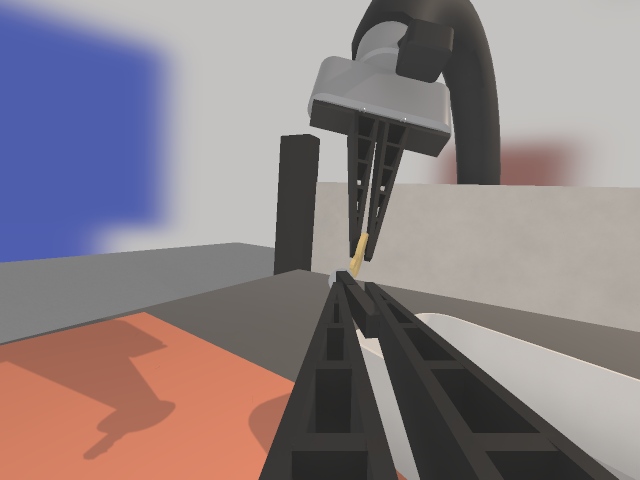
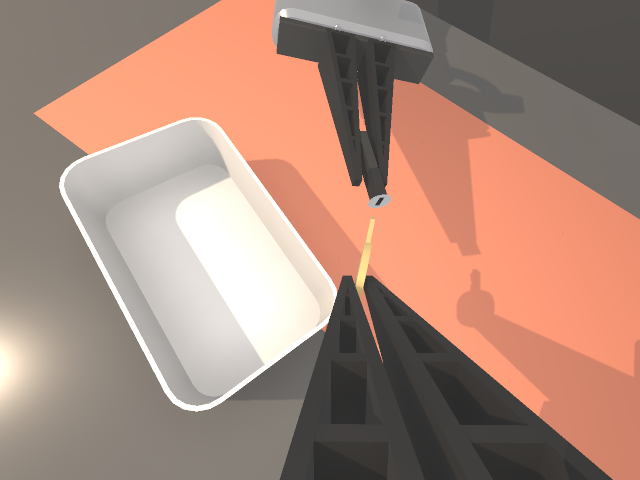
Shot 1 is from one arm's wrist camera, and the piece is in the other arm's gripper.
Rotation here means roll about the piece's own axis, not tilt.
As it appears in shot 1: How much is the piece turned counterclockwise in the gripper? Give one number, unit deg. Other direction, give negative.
1
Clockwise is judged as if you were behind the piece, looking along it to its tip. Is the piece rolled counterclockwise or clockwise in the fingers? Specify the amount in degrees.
clockwise, 1°
